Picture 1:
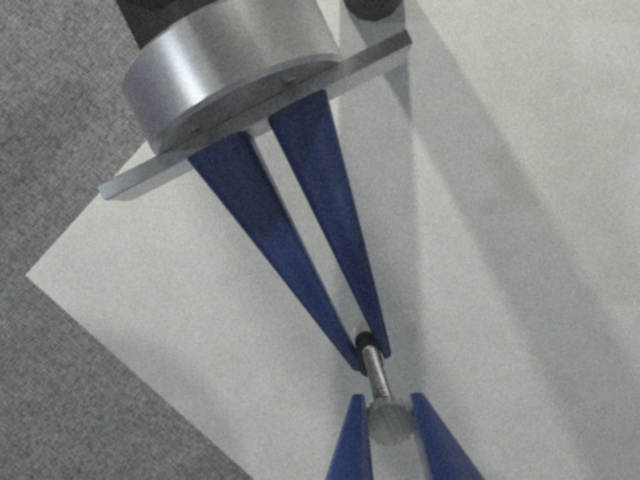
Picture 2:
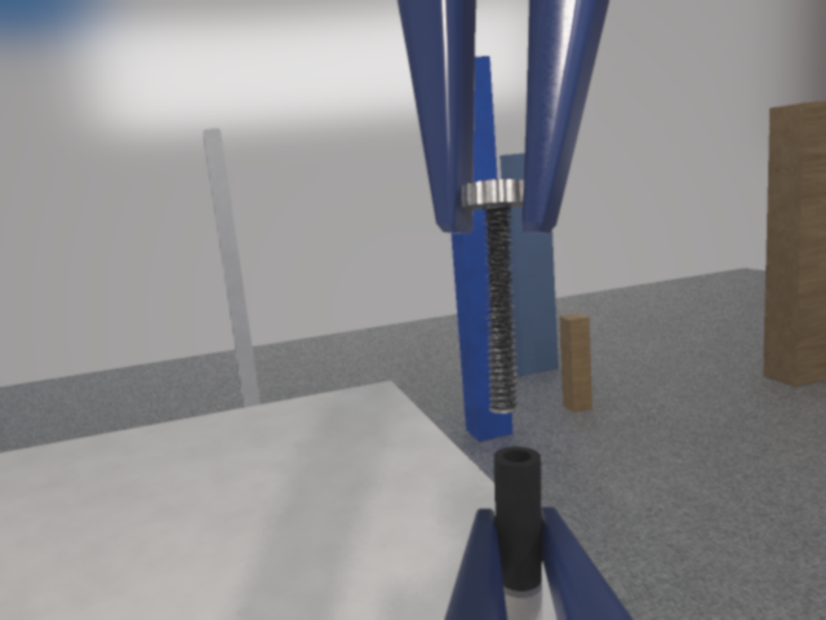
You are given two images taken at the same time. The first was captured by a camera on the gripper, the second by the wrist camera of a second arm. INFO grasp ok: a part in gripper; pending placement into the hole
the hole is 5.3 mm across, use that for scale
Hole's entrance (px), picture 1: (370, 365)
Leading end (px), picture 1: (370, 352)
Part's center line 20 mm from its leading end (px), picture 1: (379, 386)
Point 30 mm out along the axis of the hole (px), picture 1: (377, 403)
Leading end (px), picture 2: (504, 410)
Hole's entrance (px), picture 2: (517, 456)
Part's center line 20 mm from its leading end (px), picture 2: (500, 292)
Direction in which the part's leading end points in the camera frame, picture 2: [0.04, 1.00, 0.05]
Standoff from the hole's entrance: 12.1 mm
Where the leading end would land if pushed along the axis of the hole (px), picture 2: (505, 476)
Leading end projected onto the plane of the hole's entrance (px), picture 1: (367, 340)
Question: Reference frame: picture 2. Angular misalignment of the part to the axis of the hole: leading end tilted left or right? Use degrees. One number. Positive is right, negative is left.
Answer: 1
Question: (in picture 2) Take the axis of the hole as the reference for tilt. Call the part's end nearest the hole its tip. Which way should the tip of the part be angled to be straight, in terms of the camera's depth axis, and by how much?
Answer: Away from the camera, 9°
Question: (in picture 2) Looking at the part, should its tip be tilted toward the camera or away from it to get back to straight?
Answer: away
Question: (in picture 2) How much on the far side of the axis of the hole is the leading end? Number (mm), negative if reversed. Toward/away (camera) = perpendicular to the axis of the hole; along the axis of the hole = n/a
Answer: -8.4
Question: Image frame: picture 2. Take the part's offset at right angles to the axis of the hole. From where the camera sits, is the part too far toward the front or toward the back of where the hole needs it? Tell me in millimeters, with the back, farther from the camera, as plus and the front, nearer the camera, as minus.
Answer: -8.4 mm
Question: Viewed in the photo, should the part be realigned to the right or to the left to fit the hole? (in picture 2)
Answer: Right
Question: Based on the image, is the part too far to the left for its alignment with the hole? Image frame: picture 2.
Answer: Yes
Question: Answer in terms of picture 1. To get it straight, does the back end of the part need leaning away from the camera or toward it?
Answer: Toward the camera
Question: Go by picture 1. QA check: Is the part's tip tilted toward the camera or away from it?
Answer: The tip is tilted 9° toward the camera.
